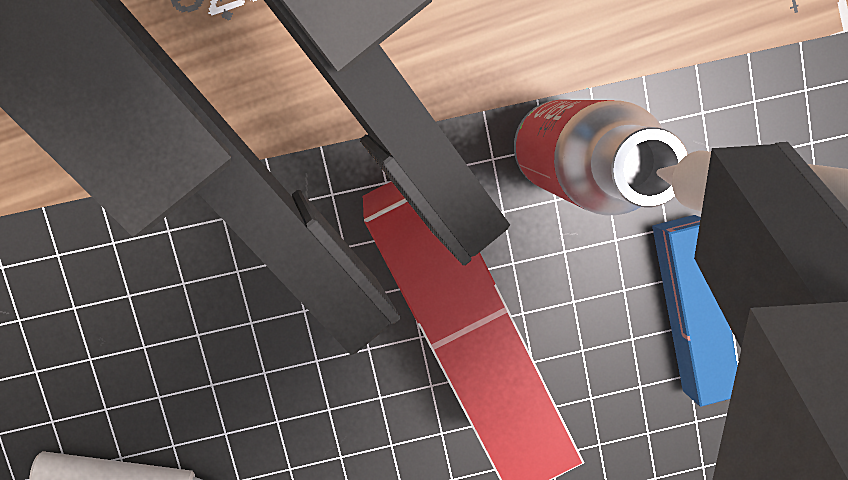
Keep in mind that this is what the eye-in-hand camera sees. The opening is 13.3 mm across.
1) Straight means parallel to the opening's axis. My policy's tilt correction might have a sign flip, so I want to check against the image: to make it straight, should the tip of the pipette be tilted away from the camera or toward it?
The tip should be tilted away from the camera.
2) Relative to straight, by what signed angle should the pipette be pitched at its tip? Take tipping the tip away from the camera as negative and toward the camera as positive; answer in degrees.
-5°
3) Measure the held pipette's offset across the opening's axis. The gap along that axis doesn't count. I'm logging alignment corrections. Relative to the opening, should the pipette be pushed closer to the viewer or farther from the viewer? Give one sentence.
It should be pushed farther from the viewer.
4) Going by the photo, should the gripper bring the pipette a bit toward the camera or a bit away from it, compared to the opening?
A bit away from the camera, 2.5 mm.
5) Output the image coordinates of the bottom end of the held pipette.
[659, 172]
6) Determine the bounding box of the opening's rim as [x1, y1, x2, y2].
[623, 139, 678, 195]
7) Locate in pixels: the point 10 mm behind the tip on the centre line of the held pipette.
[682, 176]
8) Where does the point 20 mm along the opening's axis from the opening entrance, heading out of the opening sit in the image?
[686, 176]
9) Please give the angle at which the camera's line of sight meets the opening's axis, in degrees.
21
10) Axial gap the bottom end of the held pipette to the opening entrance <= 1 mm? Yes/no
no
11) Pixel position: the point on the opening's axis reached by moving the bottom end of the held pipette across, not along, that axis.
[671, 172]
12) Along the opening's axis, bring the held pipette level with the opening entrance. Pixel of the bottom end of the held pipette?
[640, 167]
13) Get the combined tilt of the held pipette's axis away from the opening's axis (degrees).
5
